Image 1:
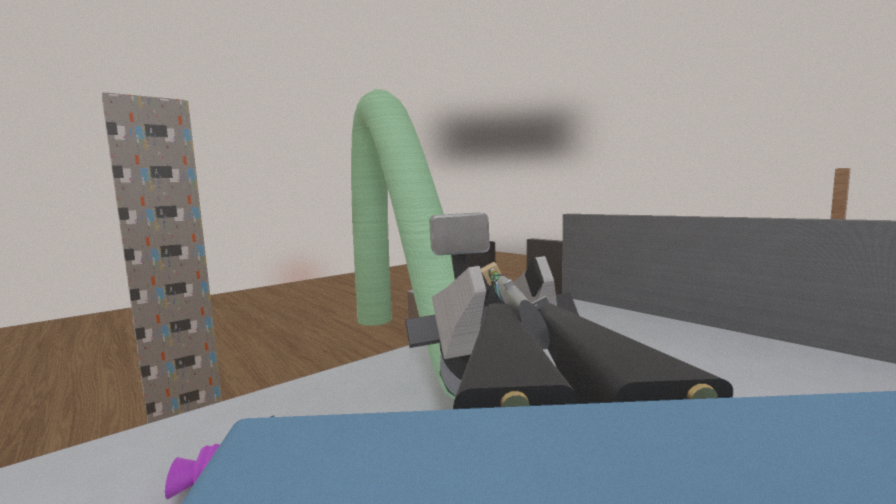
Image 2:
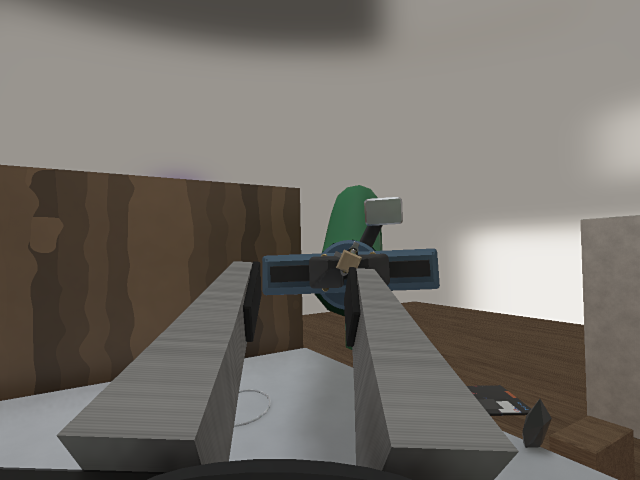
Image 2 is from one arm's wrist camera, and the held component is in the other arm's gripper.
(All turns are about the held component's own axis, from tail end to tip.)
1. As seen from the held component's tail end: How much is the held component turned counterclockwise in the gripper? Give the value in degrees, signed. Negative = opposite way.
26
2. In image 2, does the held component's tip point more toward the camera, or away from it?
Toward
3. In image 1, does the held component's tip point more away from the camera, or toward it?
Away
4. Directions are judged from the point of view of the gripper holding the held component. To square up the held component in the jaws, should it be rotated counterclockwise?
No
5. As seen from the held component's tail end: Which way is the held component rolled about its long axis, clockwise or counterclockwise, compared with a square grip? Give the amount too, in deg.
Counterclockwise, 26 deg
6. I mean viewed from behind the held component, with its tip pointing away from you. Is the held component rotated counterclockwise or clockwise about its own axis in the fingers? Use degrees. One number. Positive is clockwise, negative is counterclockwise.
-26
